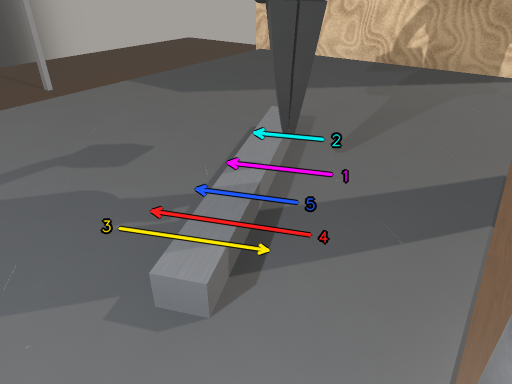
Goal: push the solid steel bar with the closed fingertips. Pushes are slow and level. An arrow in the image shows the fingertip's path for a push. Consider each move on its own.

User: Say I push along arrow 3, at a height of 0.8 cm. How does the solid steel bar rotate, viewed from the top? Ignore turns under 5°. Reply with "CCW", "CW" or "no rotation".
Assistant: CCW

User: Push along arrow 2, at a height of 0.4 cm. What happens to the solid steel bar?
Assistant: It slides, and turns counterclockwise by about 15° (seen from above).

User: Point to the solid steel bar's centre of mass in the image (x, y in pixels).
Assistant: [252, 171]
